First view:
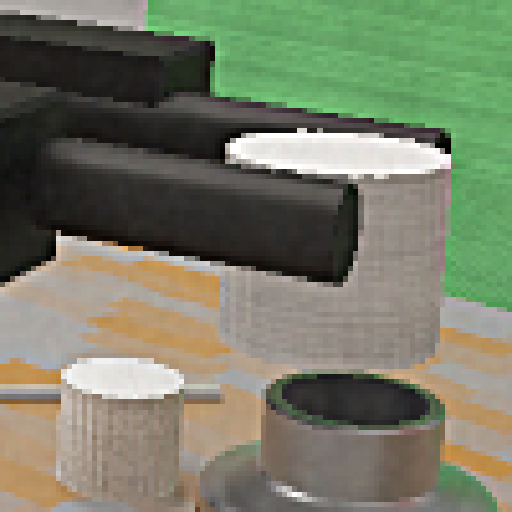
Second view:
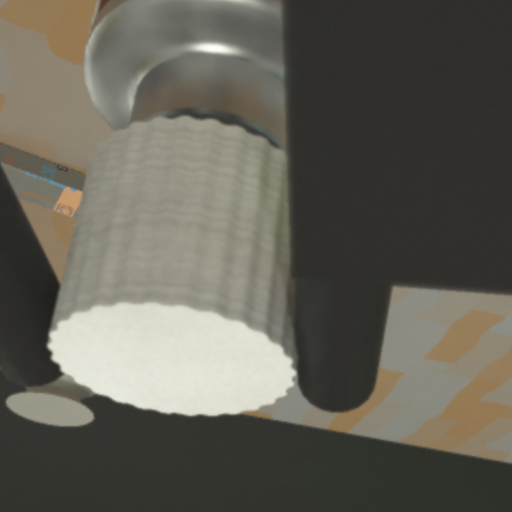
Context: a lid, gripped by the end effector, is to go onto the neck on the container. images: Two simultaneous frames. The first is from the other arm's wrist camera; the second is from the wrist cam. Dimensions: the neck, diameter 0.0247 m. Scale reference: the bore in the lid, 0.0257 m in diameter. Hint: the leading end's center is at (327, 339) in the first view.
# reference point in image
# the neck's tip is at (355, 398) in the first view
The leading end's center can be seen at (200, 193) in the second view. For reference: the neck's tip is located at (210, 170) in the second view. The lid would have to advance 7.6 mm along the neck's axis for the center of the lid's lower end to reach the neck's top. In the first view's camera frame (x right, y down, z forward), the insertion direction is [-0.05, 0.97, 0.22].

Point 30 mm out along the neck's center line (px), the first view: (373, 184)
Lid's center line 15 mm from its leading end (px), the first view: (333, 231)
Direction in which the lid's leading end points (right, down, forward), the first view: [-0.03, 0.98, 0.20]
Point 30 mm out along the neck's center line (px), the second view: (179, 359)
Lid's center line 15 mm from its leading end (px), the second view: (185, 289)
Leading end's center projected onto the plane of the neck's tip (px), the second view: (207, 148)
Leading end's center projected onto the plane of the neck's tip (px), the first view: (322, 391)

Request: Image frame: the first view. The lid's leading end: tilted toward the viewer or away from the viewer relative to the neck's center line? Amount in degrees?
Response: 1.1° toward

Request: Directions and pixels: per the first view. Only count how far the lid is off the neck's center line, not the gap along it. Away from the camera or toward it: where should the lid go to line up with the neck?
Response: Toward it

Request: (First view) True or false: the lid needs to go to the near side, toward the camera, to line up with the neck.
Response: True

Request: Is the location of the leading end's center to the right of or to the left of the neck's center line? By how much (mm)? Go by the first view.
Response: 4.4 mm left

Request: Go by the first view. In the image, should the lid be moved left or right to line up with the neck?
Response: Right

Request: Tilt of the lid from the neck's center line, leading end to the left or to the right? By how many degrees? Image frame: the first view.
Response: 1.2° right

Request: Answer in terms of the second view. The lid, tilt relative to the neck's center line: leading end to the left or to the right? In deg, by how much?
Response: 0.4° left

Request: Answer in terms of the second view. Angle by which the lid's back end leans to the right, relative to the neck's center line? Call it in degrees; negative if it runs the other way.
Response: 0.4

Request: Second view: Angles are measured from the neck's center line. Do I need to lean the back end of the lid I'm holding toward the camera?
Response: No.

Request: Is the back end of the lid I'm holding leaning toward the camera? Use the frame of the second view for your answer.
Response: Yes.
